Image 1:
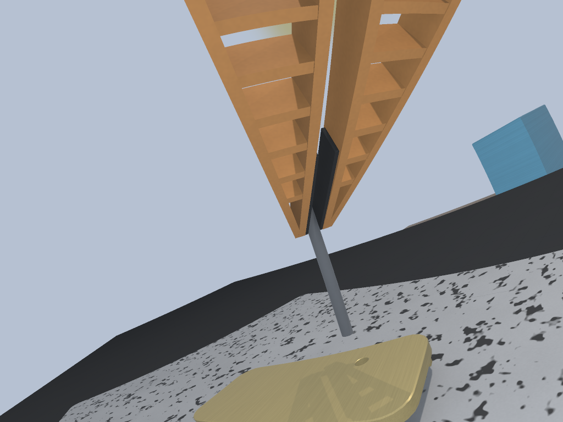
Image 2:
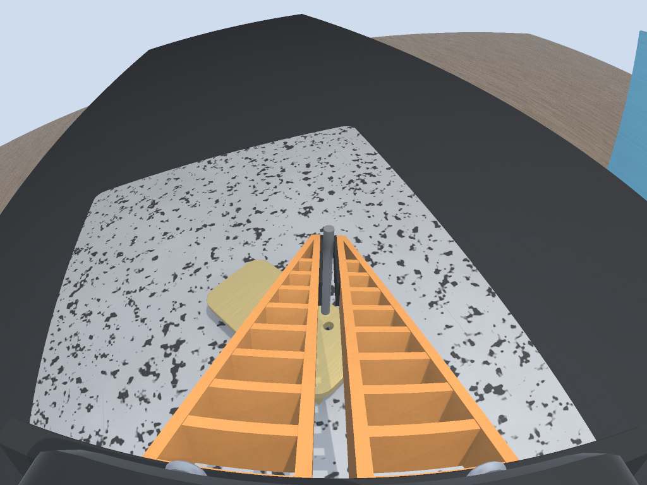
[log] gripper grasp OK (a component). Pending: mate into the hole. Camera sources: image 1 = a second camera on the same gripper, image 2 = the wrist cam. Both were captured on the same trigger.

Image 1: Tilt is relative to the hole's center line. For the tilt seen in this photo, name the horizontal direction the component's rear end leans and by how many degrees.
Right, 8°
